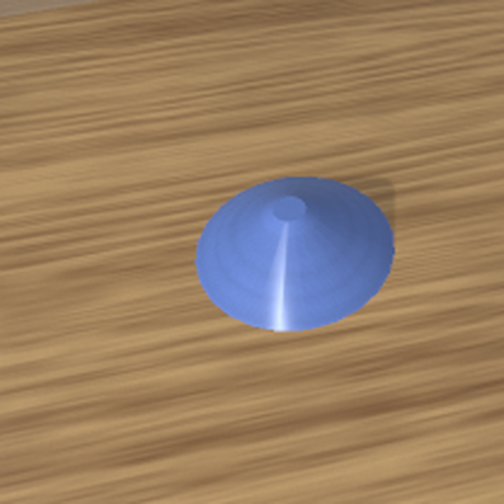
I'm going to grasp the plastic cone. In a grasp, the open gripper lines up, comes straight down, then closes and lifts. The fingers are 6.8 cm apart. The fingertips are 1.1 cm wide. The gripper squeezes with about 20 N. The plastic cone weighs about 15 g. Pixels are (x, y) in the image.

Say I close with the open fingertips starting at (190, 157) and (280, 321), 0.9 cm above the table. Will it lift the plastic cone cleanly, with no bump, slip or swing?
No
